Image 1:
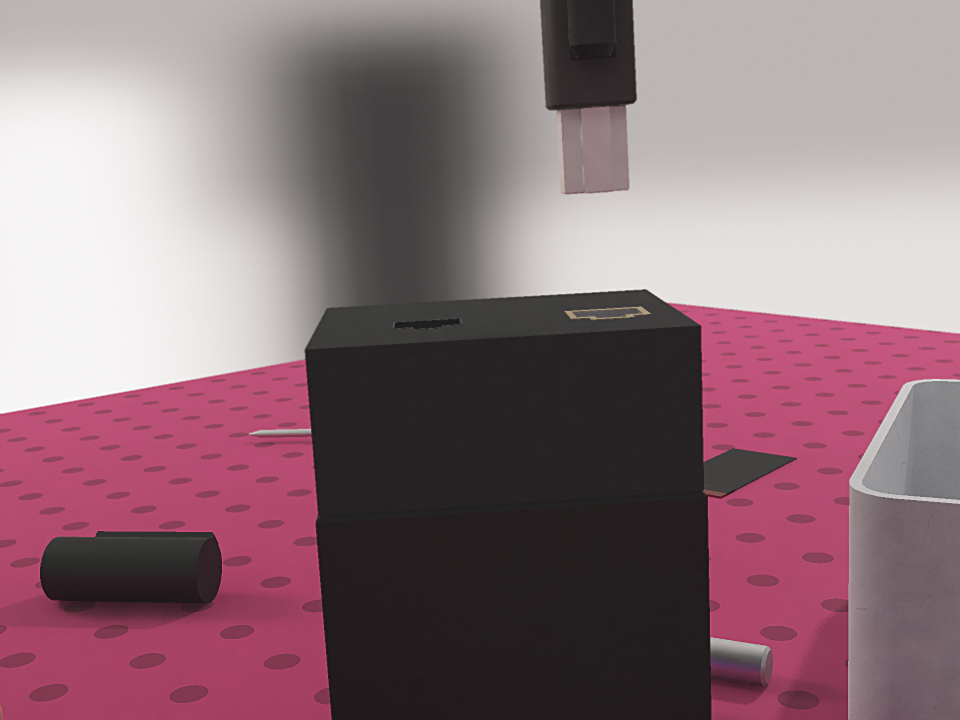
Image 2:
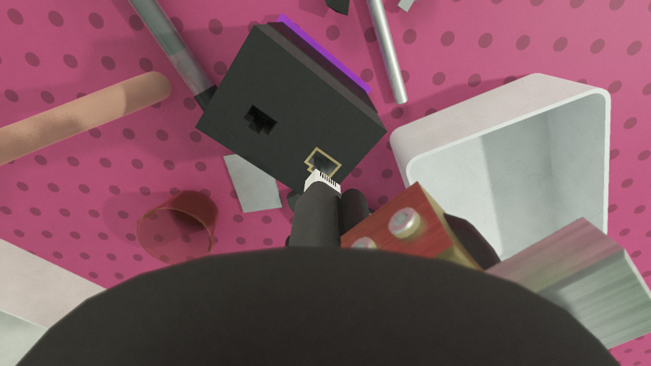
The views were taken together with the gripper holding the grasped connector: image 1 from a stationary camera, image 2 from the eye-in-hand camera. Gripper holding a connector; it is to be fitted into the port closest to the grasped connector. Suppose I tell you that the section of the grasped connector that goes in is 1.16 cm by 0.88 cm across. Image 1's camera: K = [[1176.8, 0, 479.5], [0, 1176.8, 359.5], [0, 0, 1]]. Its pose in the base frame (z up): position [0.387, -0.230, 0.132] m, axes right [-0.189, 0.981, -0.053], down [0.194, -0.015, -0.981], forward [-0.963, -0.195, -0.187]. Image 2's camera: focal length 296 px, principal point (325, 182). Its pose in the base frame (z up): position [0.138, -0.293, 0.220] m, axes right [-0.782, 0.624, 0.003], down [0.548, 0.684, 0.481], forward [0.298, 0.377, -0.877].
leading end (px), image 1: (594, 191)
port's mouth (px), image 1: (607, 312)
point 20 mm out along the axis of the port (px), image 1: (603, 202)
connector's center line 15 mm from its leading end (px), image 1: (590, 107)
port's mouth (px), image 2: (322, 163)
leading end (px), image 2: (322, 182)
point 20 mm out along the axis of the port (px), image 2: (322, 185)
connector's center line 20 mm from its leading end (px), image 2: (322, 211)
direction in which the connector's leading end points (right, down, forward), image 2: [0.00, -0.47, 0.88]
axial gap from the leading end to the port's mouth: 0.0220 m
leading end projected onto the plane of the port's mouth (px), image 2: (323, 159)
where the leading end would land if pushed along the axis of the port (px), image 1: (598, 311)
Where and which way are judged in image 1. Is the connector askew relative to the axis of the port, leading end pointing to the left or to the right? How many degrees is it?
right, 0.8°
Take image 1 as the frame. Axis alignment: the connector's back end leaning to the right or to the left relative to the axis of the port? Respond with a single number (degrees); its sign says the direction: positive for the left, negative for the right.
+0.8
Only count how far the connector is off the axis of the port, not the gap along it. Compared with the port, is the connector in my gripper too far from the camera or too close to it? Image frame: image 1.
It's too far from the camera.
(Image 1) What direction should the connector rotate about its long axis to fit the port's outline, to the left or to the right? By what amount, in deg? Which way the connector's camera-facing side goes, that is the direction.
right, 0.2°
